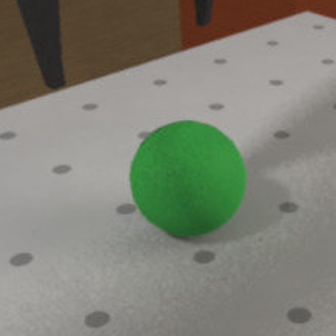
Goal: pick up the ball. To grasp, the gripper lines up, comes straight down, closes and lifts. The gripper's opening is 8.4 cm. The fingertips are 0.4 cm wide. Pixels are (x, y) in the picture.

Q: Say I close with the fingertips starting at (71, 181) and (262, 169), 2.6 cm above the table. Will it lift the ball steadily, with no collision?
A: Yes.
